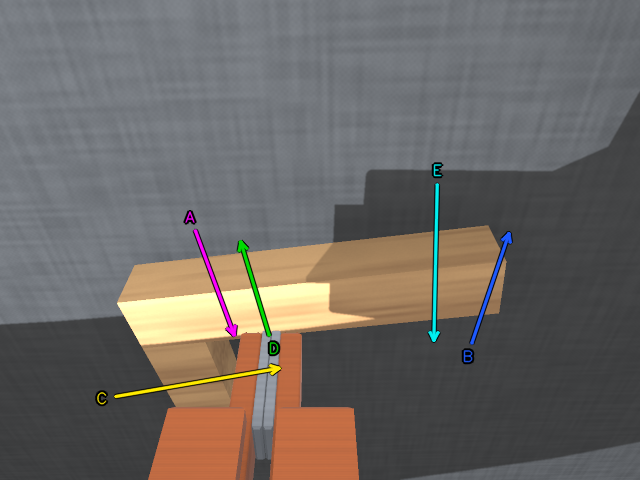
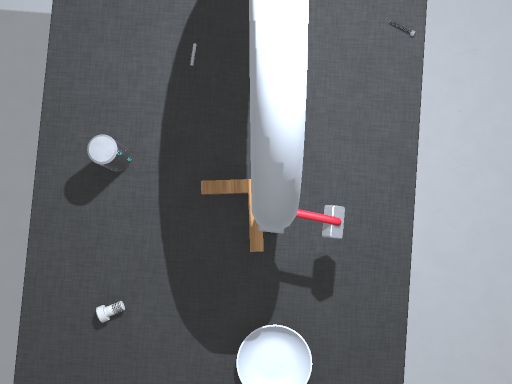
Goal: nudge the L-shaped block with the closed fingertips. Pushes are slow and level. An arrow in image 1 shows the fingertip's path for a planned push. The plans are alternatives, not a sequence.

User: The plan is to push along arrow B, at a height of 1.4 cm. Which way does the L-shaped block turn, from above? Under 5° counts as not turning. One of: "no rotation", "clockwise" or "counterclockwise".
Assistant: counterclockwise

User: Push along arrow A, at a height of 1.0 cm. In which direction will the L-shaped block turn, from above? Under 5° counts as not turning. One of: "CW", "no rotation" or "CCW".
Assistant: CCW

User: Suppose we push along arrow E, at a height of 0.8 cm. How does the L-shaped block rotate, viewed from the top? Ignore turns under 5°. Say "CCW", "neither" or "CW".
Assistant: CW
